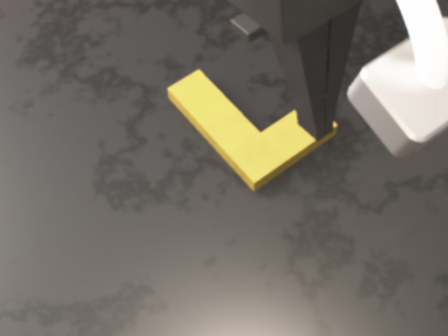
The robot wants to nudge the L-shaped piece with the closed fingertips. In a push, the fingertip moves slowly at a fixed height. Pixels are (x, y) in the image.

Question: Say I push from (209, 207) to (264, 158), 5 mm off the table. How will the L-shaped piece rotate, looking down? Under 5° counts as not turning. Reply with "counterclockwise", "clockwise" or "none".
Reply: counterclockwise
